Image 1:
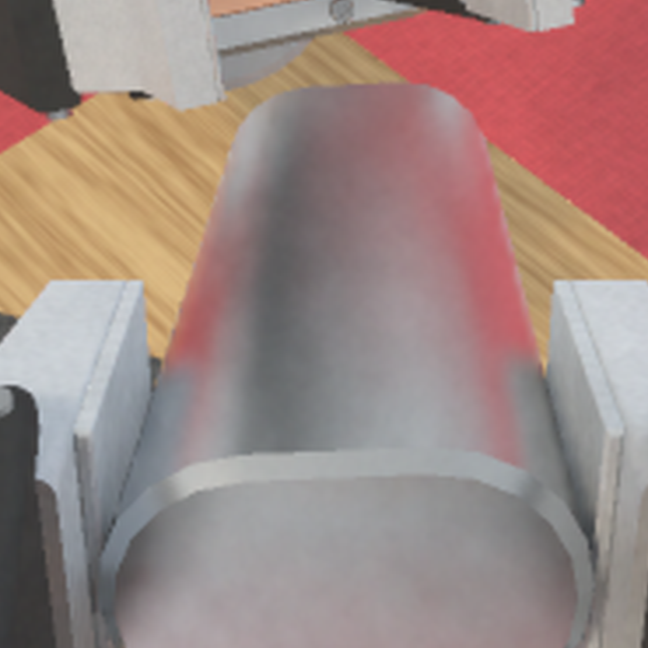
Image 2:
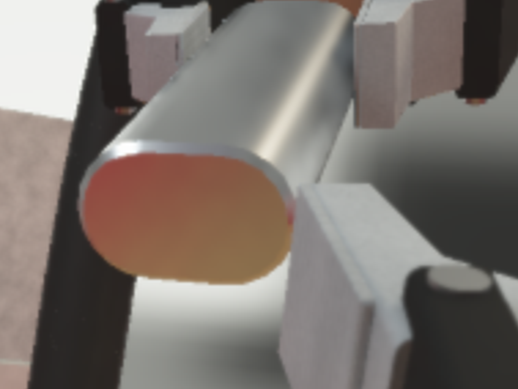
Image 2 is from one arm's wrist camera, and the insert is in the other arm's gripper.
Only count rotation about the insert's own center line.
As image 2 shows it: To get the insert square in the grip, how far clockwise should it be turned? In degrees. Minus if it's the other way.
-3.2
